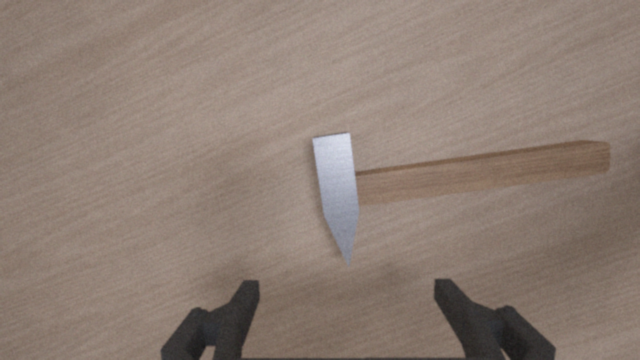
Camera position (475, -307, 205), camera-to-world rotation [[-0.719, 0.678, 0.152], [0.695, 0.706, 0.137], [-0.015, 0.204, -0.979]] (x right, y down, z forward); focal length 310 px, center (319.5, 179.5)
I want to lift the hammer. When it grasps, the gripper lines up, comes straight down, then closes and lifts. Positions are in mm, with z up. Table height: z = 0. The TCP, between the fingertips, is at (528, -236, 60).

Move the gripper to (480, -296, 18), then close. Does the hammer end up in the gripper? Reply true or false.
true

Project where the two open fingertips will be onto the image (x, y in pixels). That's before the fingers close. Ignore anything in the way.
(257, 136) and (407, 134)
